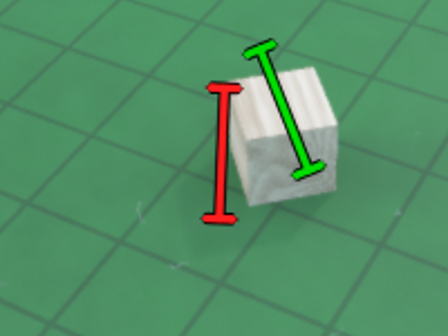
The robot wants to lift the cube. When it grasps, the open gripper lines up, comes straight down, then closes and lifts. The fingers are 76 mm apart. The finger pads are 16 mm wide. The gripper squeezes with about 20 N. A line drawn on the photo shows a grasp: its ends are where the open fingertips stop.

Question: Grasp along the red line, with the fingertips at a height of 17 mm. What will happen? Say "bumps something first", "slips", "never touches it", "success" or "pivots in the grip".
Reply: slips
